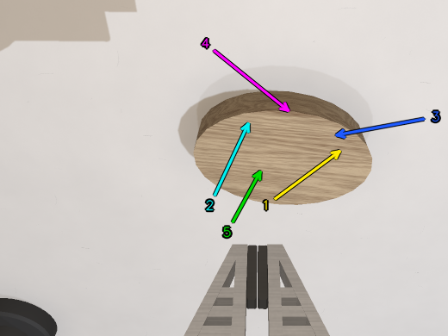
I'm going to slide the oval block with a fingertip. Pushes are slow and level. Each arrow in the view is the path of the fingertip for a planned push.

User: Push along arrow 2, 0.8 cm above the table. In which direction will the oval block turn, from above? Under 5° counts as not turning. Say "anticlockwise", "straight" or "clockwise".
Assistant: clockwise
